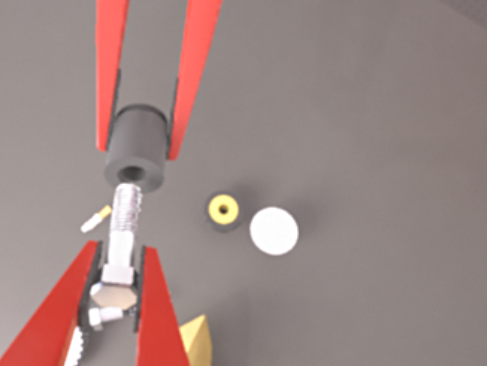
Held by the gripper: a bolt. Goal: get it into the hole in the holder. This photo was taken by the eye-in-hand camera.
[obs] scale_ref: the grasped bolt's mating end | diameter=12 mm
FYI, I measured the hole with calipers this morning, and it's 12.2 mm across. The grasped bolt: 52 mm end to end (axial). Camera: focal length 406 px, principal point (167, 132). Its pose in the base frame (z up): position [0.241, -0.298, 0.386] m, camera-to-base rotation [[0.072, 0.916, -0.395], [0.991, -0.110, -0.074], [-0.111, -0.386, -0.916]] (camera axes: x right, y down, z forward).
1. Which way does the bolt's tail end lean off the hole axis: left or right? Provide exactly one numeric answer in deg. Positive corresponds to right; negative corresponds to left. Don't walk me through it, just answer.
1
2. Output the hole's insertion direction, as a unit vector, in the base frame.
[-0.92, 0.08, -0.38]
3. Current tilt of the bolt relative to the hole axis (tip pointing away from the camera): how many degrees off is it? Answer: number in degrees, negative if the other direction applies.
4
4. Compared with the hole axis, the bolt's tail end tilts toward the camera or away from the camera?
toward
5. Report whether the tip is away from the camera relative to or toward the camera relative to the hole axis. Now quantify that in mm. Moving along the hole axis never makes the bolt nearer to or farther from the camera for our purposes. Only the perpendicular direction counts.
away, 1.6 mm
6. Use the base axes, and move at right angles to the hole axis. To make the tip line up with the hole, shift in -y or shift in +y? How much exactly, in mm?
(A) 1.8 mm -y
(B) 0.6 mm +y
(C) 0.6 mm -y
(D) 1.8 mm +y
D
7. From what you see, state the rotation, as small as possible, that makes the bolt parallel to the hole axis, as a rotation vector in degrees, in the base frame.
[1, 4, -2]
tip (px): (128, 191)
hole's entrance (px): (134, 176)
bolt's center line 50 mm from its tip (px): (115, 292)
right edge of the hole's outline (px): (146, 178)
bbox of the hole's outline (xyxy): [121, 168, 146, 184]
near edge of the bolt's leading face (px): (129, 183)
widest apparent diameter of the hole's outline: 25 px
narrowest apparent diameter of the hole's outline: 16 px
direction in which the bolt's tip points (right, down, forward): [0.03, -0.66, 0.75]
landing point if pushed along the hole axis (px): (130, 178)
